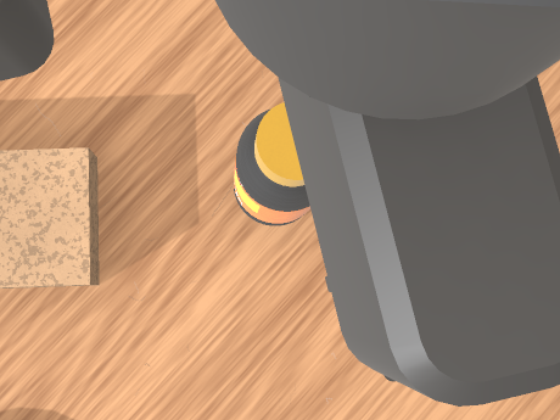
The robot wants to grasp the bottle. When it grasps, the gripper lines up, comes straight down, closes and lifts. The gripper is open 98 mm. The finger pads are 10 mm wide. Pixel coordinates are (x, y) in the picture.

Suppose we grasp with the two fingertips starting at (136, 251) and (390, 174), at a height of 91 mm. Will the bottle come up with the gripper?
No.
